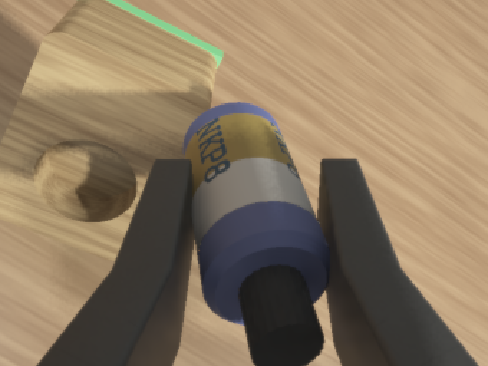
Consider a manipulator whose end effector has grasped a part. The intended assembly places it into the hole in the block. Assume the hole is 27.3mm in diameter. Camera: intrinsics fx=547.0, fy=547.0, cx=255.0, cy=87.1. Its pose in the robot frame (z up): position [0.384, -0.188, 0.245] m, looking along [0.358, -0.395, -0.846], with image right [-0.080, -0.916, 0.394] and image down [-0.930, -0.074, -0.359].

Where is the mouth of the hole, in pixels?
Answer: x=85, y=182
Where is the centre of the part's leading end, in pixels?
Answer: x=231, y=140
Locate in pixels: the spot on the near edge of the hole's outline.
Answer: x=94, y=141
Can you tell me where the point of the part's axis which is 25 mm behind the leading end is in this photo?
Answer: x=249, y=207
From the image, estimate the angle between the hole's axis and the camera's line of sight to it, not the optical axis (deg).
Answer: 40°
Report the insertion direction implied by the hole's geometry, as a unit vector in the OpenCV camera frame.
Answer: [0.00, -0.46, 0.89]
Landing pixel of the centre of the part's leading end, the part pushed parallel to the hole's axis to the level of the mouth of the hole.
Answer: x=231, y=135
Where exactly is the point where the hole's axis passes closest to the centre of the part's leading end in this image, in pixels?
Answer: x=83, y=187
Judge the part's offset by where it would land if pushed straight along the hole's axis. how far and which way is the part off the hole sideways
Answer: 33 mm right
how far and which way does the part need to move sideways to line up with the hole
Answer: 33 mm left
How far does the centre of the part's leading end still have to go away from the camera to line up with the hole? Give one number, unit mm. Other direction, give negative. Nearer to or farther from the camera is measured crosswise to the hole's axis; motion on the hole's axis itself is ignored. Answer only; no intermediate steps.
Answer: +26
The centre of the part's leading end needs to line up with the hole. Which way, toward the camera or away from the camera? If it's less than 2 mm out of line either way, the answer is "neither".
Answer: Away
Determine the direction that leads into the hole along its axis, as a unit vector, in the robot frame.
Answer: [0.75, -0.32, -0.59]
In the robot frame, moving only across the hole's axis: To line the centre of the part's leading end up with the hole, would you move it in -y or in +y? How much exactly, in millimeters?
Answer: +y, 32 mm
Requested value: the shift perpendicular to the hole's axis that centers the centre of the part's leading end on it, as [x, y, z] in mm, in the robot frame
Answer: [-6.8, 32.1, -25.8]
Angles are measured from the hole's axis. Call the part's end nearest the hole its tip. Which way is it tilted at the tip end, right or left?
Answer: left
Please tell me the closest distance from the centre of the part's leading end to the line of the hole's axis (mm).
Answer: 42 mm
